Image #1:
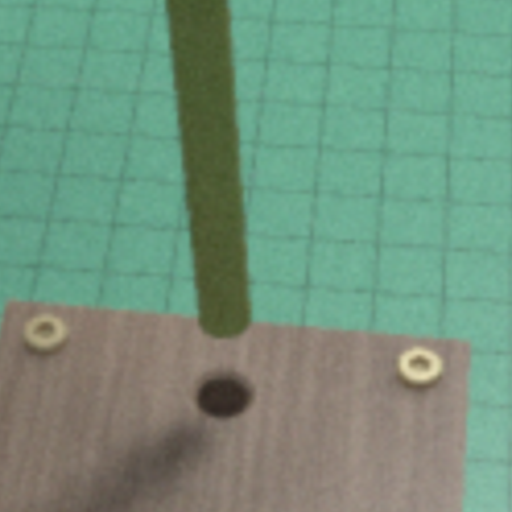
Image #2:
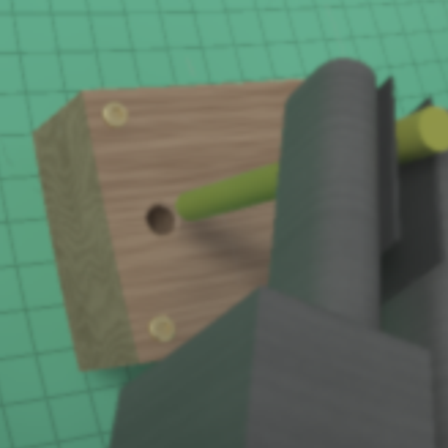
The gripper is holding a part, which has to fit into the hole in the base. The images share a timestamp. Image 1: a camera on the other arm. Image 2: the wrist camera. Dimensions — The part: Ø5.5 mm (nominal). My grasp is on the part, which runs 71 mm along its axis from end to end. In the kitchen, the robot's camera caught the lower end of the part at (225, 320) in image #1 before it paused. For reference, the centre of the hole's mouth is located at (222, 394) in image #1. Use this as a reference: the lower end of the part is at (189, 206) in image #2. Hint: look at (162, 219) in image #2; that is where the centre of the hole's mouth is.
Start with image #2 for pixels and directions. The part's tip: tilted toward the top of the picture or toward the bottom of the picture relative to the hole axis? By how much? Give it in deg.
Up, 4°

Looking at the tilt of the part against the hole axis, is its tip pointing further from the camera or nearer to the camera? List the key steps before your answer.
Tip at (189, 206)
50 mm back along its center line: (341, 161)
If it were straight, that would be at (348, 127)
The difference has a component of 21.2 px nearer to the camera
At about 5.72 px/mm, that's 21.2 / 5.72 = 3.7 mm
Its back end leans asin(3.7 / 50) = 4° that way, so its tip points further from the camera
=> Further
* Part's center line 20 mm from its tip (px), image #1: (211, 164)
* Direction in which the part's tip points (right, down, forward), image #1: [0.10, 0.61, 0.79]
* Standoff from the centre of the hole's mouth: 11.7 mm
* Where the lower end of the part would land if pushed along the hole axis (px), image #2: (162, 219)
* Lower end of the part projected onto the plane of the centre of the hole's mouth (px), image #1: (223, 394)
